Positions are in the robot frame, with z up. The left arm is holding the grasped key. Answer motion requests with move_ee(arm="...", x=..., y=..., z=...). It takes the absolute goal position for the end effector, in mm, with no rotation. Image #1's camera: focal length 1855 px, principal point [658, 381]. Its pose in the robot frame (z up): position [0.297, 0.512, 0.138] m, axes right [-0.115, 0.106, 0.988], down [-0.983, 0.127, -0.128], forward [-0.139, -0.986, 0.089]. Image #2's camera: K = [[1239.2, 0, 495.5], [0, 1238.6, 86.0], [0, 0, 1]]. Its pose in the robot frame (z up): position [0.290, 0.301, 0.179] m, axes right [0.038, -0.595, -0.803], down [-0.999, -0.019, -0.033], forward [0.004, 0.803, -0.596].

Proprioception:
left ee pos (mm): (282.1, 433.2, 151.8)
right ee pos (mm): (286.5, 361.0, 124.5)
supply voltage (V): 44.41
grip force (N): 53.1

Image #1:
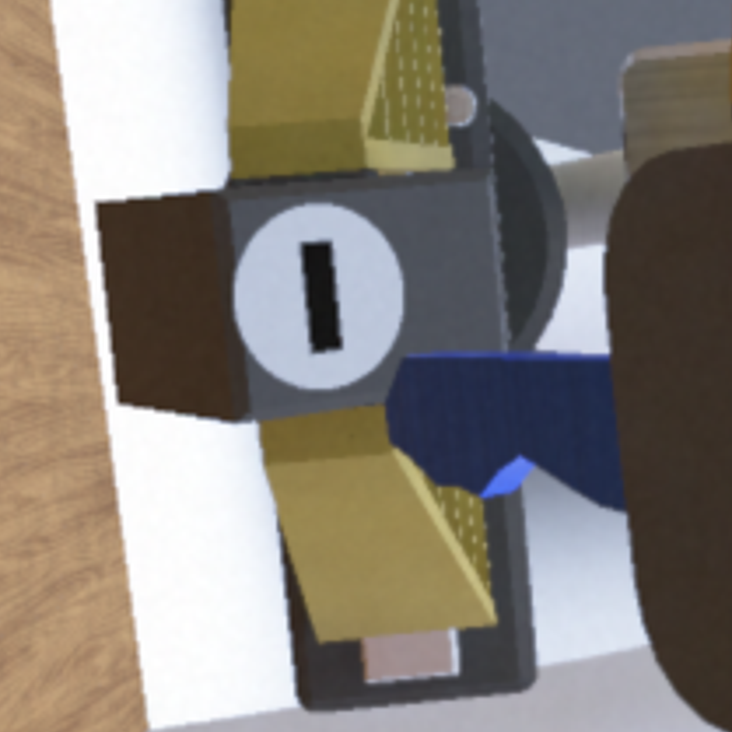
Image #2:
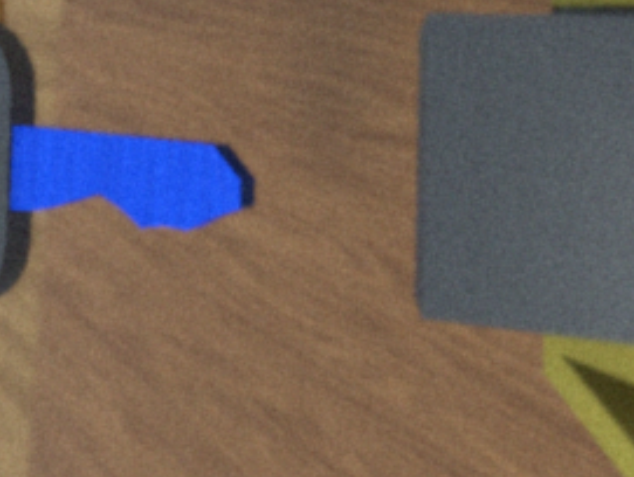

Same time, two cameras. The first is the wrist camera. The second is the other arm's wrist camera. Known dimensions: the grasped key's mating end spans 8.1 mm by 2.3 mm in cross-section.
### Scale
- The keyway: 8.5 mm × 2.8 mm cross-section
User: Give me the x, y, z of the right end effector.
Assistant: (286.5, 361.0, 124.5)

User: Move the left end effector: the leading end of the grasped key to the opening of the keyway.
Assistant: move_ee(arm="left", x=288.0, y=403.5, z=145.5)
